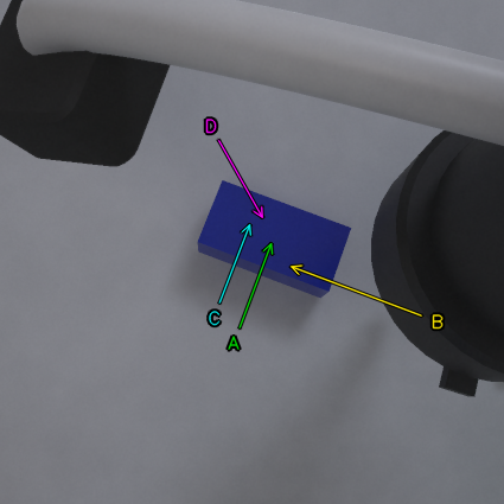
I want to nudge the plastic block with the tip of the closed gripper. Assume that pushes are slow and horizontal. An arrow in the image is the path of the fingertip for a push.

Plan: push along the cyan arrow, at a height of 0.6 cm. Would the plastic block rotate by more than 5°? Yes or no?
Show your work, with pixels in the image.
The push goes from (219, 303) to (249, 225).
In the image, it goes mostly up.
The center of mass is at (272, 240).
The push's line passes left of the center of mass.
Pushing up, left of the center of mass, turns it clockwise.
Answer: Yes
